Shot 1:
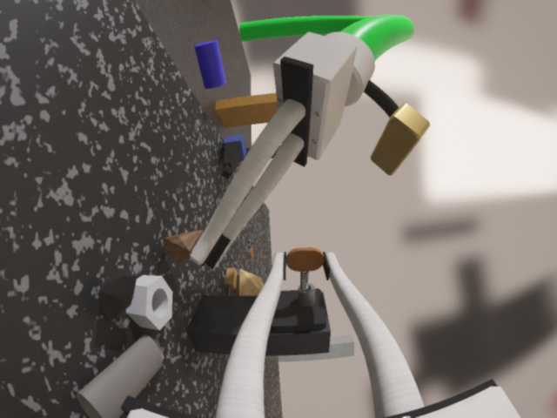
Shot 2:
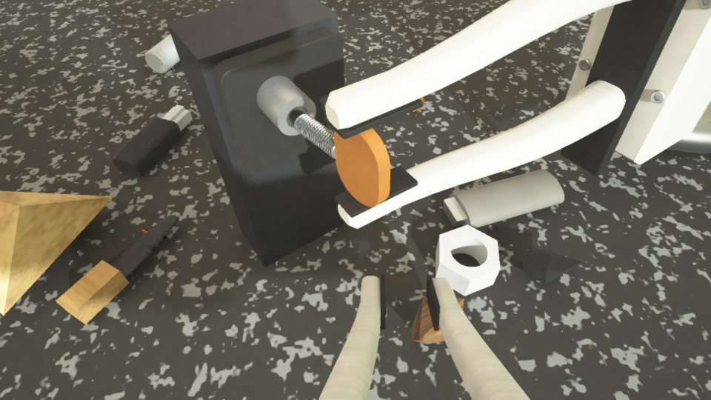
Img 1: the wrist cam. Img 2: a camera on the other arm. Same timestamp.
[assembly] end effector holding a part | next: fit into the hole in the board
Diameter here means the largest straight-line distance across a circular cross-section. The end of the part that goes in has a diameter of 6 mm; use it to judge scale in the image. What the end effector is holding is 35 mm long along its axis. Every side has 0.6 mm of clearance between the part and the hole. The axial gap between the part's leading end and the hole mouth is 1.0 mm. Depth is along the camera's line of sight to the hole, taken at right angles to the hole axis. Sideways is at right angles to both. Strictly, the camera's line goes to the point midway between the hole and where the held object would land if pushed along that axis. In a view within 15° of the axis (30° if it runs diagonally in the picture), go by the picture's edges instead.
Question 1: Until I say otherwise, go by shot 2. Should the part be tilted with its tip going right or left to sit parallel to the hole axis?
Right

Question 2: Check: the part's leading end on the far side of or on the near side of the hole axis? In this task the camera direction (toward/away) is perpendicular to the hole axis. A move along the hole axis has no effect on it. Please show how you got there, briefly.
Shot 2: tip at x=302, y=122, hole at x=297, y=116
Shot 1: tip at x=303, y=287, hole at x=306, y=287
Let g be the gap along the axis, d the offset away from shot 2's camera, and s the offset to the right in shot 2
s ≈ -0.2 mm
In shot 2 it looks 2.1 mm out along the axis: 0.69 g + 0.72 d = 2.1
In shot 1 it looks 0.3 mm out along the axis: 0.79 g - 0.32 d - 0.52 s = 0.3
Solving: g = 1.0 mm, d = 1.9 mm
So: Far side

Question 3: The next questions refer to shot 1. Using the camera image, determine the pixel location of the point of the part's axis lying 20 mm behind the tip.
x=304, y=266

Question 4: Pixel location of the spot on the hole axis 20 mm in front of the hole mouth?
x=305, y=265

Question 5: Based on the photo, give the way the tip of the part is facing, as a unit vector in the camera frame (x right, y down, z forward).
[0.03, 0.91, 0.42]

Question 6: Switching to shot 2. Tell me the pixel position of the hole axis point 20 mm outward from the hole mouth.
x=335, y=155

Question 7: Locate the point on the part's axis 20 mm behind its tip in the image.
x=346, y=154

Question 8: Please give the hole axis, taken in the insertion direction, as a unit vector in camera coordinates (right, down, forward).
[-0.58, -0.61, 0.54]

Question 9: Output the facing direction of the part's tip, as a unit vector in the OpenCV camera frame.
[-0.66, -0.52, 0.54]

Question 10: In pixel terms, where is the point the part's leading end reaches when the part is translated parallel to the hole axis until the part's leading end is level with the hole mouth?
x=300, y=120

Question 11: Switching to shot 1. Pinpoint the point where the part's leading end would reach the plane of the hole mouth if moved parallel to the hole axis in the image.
x=303, y=288

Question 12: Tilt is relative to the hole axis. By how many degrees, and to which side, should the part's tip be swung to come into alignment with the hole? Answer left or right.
4 degrees, right

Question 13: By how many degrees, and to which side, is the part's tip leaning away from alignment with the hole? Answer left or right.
4 degrees, left
